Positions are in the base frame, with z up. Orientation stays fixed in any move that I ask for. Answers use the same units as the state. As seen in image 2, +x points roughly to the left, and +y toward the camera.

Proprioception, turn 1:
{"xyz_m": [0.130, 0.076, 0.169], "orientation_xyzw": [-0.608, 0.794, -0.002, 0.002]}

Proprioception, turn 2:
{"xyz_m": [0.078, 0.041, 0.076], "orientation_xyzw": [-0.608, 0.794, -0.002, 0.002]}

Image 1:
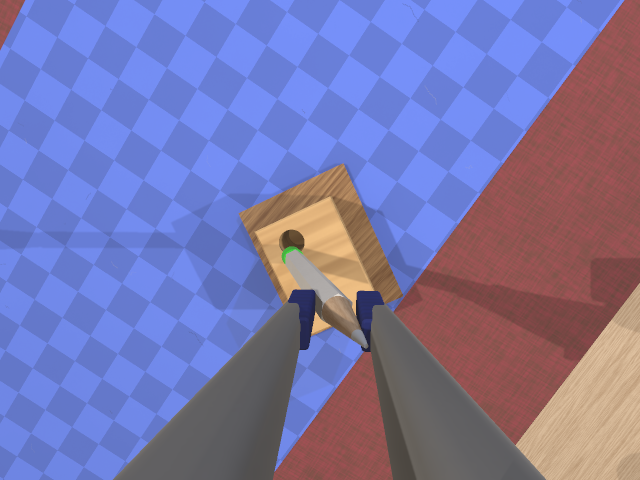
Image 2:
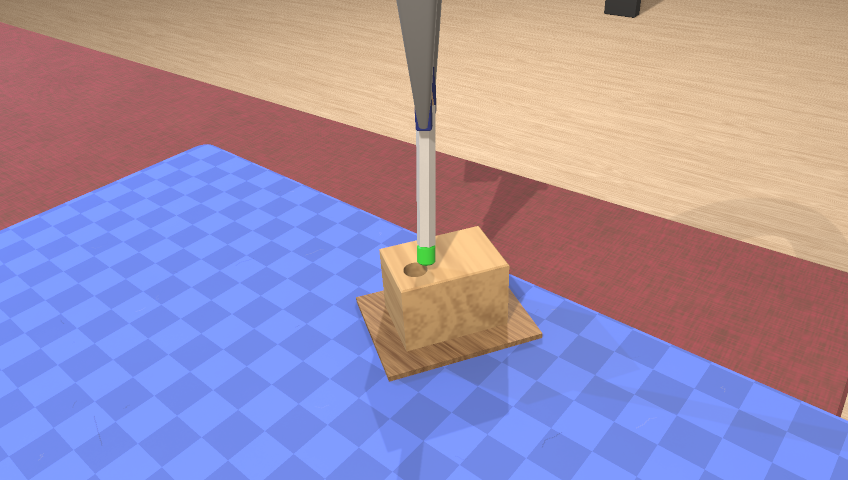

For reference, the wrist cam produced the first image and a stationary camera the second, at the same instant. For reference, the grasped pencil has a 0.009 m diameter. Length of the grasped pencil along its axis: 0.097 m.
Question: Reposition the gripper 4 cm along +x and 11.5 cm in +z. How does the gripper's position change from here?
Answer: [0.040, 0.000, 0.115]
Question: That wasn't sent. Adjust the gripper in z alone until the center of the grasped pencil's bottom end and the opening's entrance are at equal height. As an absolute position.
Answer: [0.078, 0.041, 0.072]
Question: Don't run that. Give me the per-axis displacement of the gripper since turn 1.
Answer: [-0.052, -0.035, -0.093]
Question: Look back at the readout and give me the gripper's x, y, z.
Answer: [0.078, 0.041, 0.076]
